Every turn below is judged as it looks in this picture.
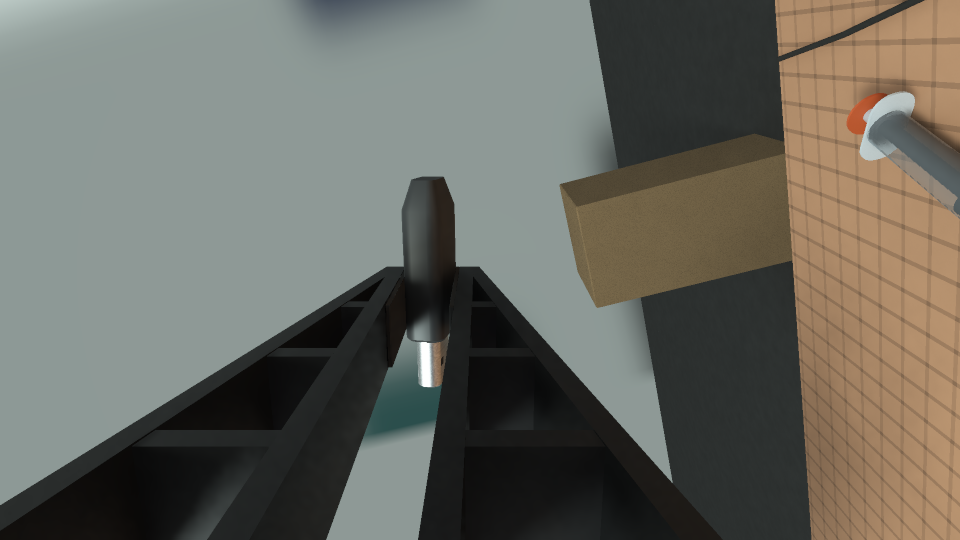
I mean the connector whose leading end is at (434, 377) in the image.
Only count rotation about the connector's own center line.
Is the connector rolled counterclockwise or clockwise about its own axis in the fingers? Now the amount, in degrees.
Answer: clockwise, 12.6°
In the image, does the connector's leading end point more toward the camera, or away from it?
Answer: away
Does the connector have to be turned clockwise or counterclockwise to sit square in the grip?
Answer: counterclockwise
